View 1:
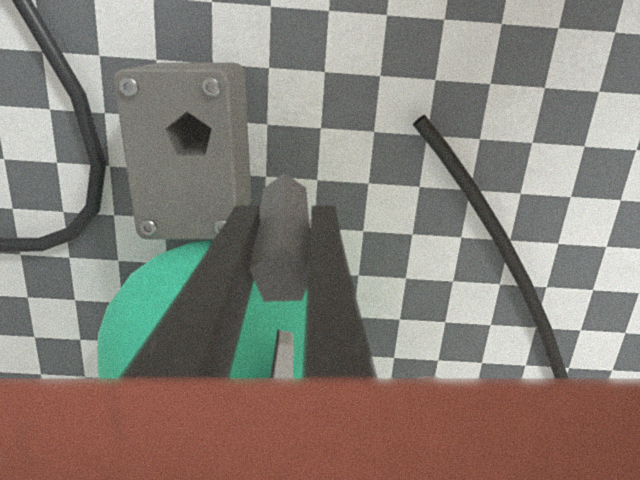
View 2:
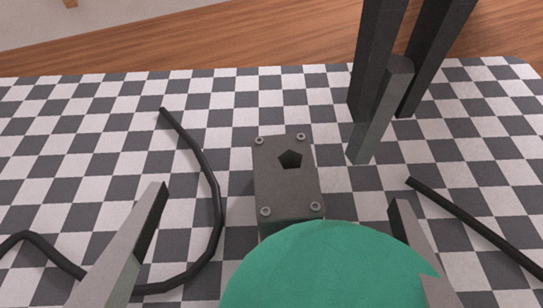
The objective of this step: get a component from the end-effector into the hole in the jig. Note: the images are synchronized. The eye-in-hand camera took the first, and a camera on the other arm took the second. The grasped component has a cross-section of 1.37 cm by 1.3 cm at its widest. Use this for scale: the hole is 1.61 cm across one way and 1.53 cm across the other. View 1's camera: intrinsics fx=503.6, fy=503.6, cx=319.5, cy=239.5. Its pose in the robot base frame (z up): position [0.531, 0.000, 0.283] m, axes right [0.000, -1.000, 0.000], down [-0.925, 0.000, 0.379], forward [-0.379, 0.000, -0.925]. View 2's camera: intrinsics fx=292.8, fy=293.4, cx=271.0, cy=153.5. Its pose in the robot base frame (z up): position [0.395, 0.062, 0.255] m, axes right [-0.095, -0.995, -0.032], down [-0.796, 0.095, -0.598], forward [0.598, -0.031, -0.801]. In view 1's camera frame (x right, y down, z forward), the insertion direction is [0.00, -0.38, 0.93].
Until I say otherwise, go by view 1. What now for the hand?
Tilt the component's back end 3.0° left, pivoting on its tip. Shift the component 33.9 mm left and 15.2 mm up in the image. Then guide it straight in.
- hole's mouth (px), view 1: (189, 136)
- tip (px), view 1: (285, 194)
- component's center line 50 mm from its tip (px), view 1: (282, 260)
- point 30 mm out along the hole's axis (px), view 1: (164, 155)
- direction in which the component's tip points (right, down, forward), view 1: [-0.05, -0.39, 0.92]
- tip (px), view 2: (357, 156)
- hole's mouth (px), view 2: (290, 159)
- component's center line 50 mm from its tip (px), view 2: (390, 82)
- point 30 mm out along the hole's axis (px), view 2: (291, 126)
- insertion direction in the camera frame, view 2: [0.03, 0.60, 0.80]
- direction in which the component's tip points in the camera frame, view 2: [-0.02, 0.60, 0.80]
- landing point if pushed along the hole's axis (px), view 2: (351, 175)
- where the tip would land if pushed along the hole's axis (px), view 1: (288, 179)
